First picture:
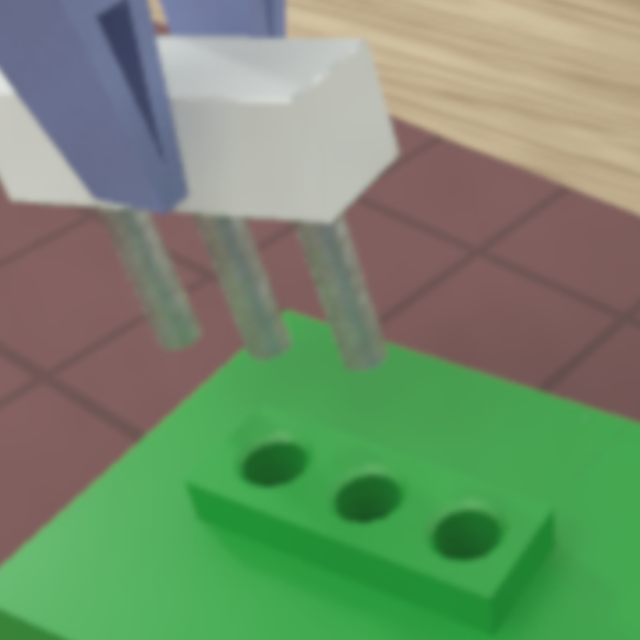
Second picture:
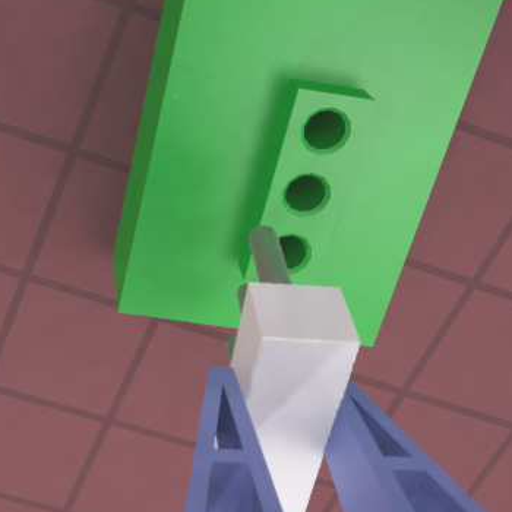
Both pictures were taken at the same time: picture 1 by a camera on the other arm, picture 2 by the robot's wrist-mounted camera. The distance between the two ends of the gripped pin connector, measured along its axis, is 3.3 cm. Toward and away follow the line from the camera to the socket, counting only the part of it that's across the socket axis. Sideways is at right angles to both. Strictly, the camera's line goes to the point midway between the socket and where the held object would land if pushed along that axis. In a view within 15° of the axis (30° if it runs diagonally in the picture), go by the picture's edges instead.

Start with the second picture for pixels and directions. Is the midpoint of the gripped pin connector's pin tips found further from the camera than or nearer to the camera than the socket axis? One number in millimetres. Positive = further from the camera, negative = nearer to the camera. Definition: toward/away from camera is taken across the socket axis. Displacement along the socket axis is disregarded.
8.3
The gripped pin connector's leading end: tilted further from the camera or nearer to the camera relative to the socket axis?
nearer
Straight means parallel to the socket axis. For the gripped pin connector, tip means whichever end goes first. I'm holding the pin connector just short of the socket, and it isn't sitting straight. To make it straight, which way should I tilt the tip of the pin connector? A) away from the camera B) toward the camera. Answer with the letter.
A
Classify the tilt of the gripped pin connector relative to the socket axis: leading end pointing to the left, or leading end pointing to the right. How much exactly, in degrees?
6 deg right
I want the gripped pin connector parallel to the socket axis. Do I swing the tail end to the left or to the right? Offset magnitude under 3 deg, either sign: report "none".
right
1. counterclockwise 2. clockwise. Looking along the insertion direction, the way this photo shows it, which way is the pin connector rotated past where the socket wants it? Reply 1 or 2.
1
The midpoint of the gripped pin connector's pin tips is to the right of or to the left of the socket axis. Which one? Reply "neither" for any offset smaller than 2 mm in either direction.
left
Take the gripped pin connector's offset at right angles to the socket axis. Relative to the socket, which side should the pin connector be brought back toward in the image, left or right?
Right
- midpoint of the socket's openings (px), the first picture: (367, 493)
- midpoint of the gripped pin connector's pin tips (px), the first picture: (270, 347)
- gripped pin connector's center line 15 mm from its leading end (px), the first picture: (223, 229)
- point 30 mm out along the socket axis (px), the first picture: (318, 260)
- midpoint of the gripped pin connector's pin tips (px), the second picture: (250, 292)
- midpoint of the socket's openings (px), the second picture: (306, 195)
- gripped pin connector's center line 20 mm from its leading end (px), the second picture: (269, 374)
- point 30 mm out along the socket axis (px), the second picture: (359, 279)
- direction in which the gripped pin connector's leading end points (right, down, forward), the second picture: [0.04, -0.56, 0.83]
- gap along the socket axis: 8.3 mm
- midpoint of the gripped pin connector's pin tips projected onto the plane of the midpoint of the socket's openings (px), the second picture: (241, 269)
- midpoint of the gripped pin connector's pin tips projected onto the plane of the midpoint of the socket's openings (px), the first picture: (284, 403)
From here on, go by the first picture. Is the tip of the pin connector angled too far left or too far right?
Too far right
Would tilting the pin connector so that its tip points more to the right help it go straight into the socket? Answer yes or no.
no
